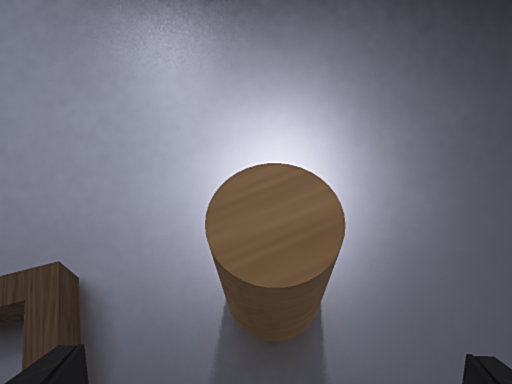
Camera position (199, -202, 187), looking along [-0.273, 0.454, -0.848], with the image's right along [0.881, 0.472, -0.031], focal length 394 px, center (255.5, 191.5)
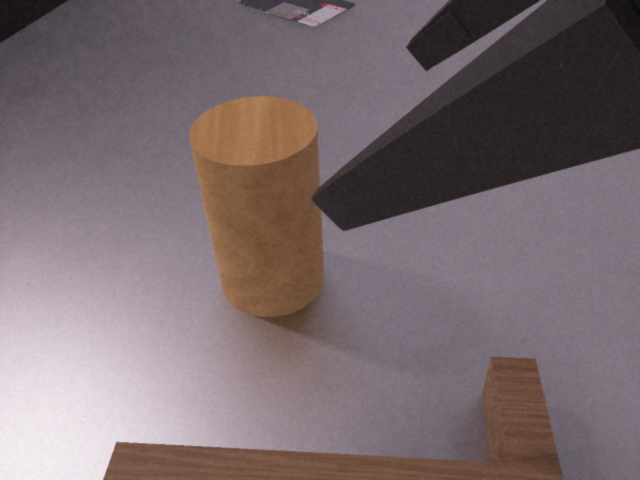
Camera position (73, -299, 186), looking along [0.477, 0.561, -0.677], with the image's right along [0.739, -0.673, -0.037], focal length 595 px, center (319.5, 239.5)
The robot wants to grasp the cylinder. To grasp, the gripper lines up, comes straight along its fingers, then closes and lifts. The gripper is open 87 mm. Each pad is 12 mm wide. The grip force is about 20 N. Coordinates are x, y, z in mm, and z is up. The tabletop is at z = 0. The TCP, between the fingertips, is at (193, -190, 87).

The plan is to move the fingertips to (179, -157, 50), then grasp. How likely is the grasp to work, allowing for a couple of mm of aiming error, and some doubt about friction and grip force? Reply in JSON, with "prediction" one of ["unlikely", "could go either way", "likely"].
{"prediction": "likely"}

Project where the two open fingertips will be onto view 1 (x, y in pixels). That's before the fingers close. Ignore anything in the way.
(157, 275) and (399, 280)

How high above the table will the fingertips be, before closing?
50 mm
